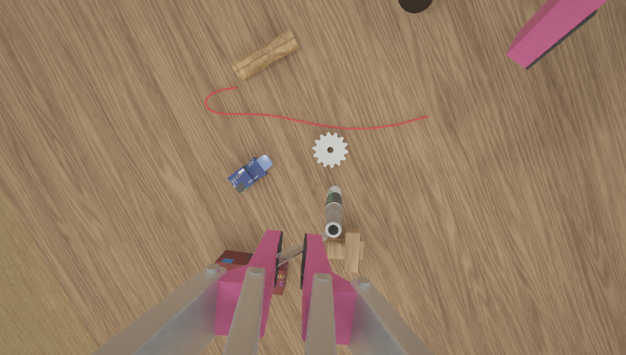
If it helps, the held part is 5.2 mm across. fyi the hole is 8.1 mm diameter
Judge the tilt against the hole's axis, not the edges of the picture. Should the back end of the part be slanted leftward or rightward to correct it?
It should be slanted rightward.
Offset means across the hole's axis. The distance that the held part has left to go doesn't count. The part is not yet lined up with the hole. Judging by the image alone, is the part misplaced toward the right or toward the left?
Toward the left
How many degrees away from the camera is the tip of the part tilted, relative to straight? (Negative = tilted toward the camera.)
12°
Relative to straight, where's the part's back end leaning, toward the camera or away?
It's leaning toward the camera.
